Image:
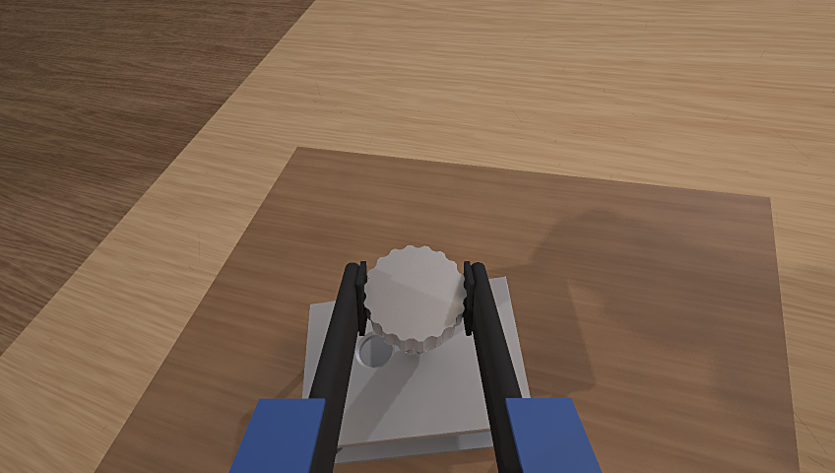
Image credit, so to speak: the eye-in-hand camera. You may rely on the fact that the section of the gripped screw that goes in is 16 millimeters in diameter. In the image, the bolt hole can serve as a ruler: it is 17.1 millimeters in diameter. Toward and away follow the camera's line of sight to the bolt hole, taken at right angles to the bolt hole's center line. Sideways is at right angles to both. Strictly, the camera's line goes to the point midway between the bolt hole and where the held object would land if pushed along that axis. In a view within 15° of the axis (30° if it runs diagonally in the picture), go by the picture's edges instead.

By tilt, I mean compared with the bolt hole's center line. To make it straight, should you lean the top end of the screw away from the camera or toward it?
away
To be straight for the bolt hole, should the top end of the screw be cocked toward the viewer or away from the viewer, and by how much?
Away from the viewer, 10°
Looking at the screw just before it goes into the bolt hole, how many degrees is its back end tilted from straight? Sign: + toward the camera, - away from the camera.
+10°
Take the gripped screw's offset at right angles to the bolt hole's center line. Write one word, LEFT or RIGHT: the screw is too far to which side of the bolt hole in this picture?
RIGHT
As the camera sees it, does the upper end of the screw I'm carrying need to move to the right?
No
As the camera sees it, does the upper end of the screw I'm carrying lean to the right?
Yes
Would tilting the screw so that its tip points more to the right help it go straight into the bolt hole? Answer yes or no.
yes
